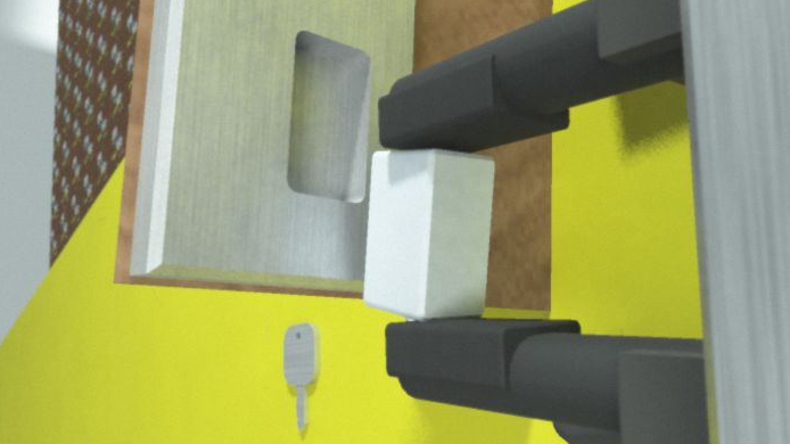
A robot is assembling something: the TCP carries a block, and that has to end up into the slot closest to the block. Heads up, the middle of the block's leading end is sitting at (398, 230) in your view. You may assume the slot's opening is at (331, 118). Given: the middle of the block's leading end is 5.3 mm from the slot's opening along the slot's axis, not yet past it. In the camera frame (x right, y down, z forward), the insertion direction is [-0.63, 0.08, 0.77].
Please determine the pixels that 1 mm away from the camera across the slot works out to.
3.8
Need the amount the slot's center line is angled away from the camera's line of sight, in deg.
36°
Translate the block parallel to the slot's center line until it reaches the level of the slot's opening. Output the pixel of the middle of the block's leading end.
(383, 232)
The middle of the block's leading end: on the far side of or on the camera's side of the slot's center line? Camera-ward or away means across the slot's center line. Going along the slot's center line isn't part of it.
Far side
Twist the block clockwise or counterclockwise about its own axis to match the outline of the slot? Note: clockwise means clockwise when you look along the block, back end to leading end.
Clockwise
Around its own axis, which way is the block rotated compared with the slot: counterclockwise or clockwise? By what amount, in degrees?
Counterclockwise, 5°
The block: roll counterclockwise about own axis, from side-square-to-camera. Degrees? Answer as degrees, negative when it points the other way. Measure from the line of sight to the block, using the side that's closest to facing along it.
4
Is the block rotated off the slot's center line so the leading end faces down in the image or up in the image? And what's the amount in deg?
Up, 8°
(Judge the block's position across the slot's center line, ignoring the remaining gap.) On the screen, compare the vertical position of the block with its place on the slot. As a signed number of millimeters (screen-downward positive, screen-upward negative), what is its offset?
+26.7 mm
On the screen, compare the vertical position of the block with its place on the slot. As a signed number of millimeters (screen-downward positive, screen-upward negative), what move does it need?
-26.7 mm
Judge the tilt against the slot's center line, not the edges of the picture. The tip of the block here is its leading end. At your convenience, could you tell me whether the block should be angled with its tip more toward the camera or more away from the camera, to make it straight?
Toward
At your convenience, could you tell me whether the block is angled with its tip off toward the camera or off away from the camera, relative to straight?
Away
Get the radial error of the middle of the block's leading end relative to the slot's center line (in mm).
27.3 mm
